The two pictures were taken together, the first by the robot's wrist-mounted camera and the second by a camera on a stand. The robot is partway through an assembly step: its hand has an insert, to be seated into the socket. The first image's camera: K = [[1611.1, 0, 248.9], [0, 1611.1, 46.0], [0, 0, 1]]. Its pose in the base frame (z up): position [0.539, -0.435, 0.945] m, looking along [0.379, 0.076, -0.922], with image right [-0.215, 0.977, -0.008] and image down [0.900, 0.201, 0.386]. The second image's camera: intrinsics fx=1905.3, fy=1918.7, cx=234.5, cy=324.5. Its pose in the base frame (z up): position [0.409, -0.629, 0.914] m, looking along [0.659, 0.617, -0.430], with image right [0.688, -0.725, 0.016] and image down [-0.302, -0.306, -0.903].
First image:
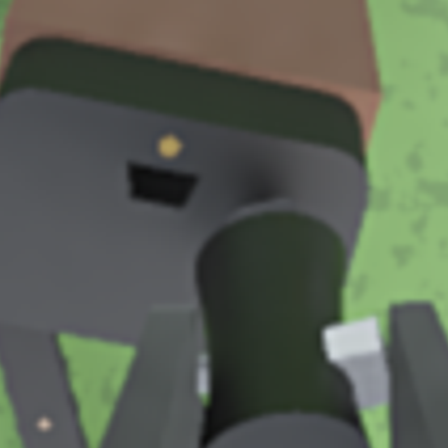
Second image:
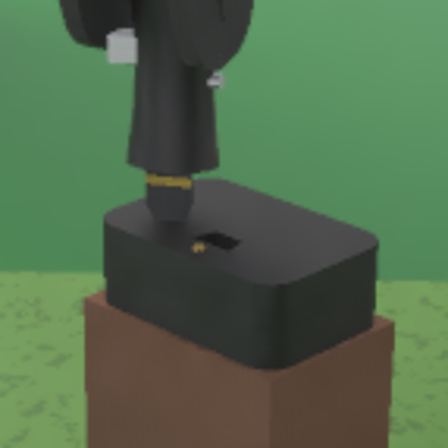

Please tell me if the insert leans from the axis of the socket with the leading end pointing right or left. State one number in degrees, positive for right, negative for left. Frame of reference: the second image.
-0.9

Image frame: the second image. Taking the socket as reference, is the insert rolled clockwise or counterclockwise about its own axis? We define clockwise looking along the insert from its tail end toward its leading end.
counterclockwise

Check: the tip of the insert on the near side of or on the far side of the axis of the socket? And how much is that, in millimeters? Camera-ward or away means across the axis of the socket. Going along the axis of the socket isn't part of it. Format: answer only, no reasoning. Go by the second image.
far side, 9 mm

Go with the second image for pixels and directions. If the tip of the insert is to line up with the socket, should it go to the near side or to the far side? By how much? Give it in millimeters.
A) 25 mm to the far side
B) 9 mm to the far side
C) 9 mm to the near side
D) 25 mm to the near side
C

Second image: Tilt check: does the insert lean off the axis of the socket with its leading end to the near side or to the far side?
near side
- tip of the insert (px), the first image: [266, 213]
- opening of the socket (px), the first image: [160, 186]
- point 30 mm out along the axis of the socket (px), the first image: [140, 340]
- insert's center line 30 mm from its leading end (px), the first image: [278, 394]
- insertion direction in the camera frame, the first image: [0.01, -0.39, 0.92]
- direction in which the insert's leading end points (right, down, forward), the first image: [-0.03, -0.47, 0.88]
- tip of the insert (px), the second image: [171, 218]
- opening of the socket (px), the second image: [220, 240]
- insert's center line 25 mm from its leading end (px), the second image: [174, 72]
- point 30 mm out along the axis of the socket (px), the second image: [222, 65]
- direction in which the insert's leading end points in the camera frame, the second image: [-0.03, 0.94, 0.34]
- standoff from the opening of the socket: 0 mm
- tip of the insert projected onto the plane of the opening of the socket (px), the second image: [171, 219]
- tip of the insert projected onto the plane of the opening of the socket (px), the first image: [266, 211]

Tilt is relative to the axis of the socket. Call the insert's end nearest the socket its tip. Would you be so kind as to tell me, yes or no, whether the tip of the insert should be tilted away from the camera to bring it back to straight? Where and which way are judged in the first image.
Yes

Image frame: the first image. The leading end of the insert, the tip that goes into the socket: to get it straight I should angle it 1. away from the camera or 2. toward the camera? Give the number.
1

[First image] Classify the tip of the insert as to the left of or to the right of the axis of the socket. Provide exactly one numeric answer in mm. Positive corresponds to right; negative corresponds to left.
12

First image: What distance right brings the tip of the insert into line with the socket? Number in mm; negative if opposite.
-12

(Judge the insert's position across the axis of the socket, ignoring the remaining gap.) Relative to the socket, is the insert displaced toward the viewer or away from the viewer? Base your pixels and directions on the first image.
Away from the viewer

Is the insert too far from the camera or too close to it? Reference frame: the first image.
Too far from the camera, by 2 mm.
